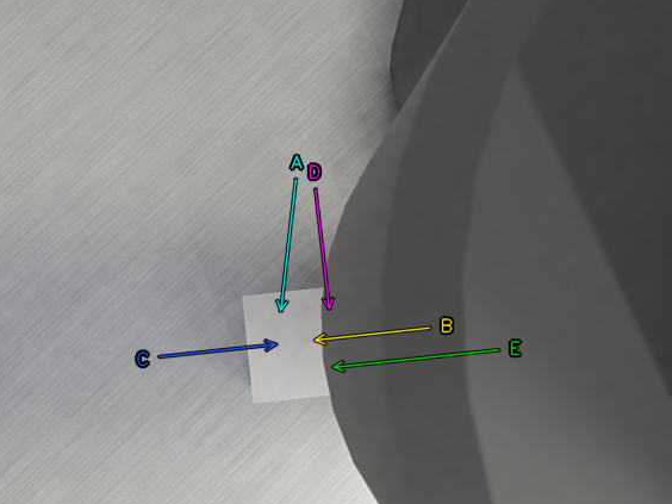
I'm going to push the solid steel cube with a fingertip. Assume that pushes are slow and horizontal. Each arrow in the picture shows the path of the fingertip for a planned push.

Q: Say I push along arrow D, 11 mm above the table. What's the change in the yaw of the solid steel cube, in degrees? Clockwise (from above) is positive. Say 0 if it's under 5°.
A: 12
